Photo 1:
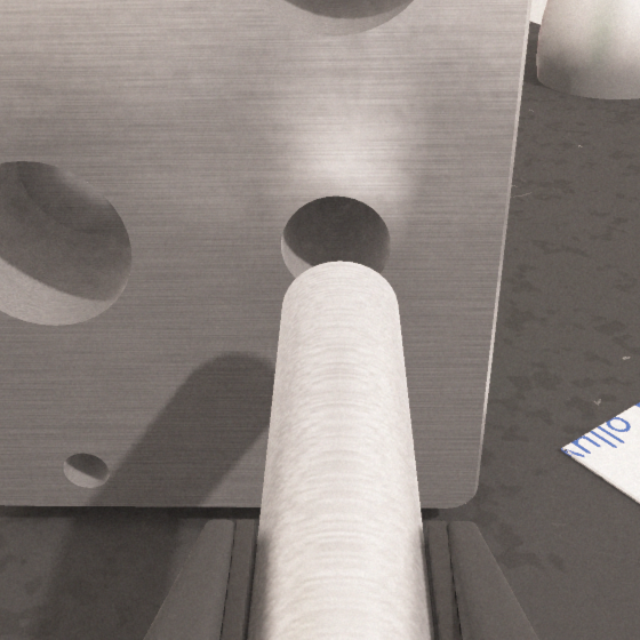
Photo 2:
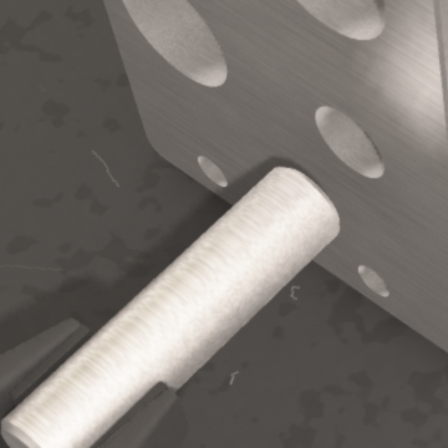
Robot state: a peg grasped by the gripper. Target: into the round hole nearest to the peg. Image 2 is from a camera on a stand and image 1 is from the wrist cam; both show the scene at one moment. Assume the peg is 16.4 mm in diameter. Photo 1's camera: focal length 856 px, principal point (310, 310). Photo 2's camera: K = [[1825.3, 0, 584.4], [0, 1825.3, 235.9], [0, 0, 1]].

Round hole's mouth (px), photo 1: (335, 246)
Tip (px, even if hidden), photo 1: (340, 307)
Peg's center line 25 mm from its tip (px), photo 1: (340, 421)
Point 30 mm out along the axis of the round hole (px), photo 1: (335, 360)
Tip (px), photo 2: (309, 198)
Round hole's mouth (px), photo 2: (349, 142)
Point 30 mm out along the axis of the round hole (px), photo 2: (234, 250)
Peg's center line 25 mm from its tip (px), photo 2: (212, 290)
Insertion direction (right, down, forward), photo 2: [0.61, -0.65, 0.45]
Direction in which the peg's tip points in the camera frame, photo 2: [0.61, -0.65, 0.44]
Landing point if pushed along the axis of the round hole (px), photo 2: (354, 156)
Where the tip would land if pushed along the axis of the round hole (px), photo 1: (339, 267)
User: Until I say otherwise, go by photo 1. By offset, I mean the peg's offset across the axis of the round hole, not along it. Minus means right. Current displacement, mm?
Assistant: -0.6 mm
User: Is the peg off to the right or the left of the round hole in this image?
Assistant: The right
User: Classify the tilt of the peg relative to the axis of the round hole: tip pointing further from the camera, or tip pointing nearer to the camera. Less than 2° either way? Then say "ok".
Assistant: ok
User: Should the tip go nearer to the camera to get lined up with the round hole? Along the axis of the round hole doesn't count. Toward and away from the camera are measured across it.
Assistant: Yes
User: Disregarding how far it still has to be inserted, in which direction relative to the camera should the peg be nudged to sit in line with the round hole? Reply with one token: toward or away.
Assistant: toward
